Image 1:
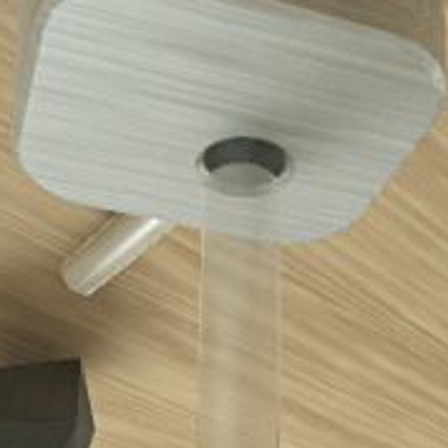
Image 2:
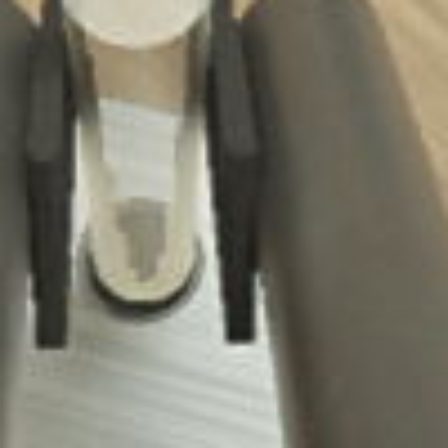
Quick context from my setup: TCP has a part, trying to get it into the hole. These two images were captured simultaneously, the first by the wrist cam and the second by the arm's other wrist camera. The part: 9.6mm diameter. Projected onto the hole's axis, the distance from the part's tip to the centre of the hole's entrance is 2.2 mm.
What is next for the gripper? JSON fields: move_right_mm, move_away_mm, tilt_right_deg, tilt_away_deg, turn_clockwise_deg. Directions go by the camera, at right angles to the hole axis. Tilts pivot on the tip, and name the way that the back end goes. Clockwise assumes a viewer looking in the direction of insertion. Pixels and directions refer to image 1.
{"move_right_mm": 0.4, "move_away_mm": 0.1, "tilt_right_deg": 0, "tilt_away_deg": 0, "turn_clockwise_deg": 0}
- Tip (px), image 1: (241, 184)
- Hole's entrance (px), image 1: (245, 168)
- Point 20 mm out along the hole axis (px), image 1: (243, 319)
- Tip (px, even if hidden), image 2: (143, 254)
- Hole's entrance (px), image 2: (140, 259)
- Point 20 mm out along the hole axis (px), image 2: (137, 198)
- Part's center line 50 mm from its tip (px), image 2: (139, 65)
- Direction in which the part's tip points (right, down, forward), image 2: [0.00, 0.37, 0.93]
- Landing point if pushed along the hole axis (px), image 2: (144, 260)
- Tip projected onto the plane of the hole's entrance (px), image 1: (242, 168)
